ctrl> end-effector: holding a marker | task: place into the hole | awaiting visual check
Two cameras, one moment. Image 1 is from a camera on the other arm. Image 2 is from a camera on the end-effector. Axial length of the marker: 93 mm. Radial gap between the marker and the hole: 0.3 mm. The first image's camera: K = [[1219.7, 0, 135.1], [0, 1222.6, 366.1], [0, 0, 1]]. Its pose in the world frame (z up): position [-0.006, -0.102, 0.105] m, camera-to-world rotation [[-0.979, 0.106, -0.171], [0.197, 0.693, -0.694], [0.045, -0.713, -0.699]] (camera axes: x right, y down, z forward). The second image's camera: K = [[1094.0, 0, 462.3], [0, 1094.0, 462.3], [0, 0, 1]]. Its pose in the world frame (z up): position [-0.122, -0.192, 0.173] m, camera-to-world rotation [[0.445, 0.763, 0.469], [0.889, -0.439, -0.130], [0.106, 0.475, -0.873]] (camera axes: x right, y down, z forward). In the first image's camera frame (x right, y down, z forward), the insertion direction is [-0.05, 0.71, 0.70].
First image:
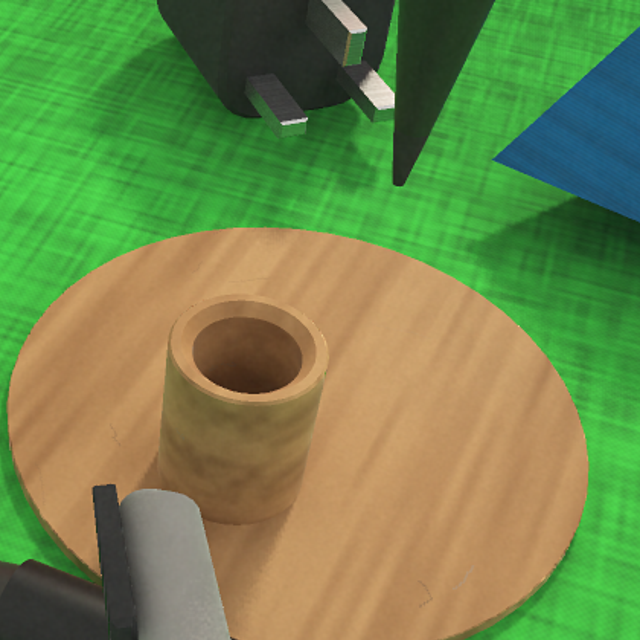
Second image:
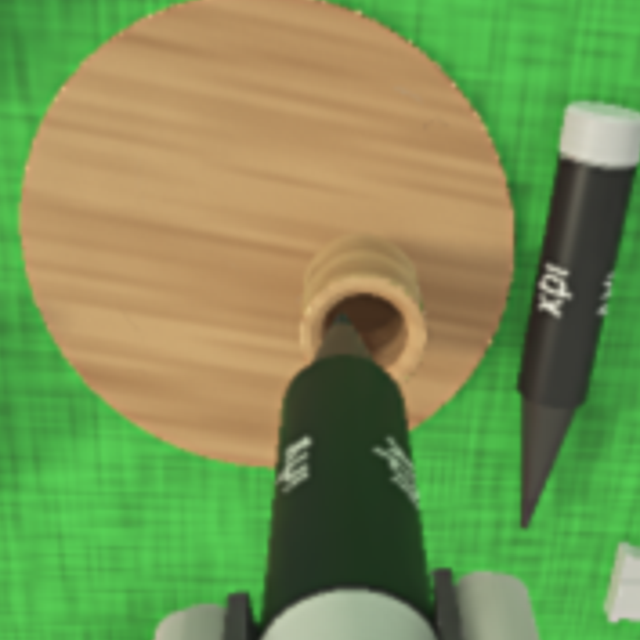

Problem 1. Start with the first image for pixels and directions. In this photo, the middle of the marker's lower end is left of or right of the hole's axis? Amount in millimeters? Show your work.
Leading end at [398, 183], hole at [248, 345]
Gap along the axis ≈ 29.8 mm
Pushed straight in, it lands at [358, 351]
Its miss has a component of 108.6 px right
Scale that way ≈ 6.95 px/mm
Offset = 108.6 / 6.95 = 15.6 mm
Answer: 15.6 mm right
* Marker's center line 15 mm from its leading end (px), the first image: [424, 80]
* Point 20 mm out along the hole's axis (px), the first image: [265, 236]
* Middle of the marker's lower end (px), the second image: [341, 317]
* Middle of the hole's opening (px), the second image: [364, 338]
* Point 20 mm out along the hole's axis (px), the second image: [368, 382]
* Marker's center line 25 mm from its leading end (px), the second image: [343, 383]
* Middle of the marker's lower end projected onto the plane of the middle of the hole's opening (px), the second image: [340, 257]
